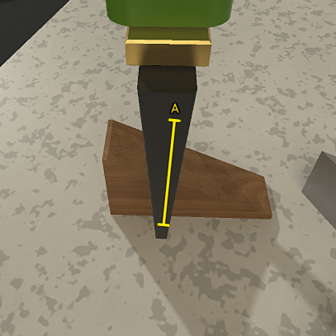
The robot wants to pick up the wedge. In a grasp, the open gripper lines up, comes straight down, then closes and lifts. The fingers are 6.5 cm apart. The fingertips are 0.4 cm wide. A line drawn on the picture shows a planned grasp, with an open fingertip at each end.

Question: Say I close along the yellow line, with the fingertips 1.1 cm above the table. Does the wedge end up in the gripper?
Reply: Yes.
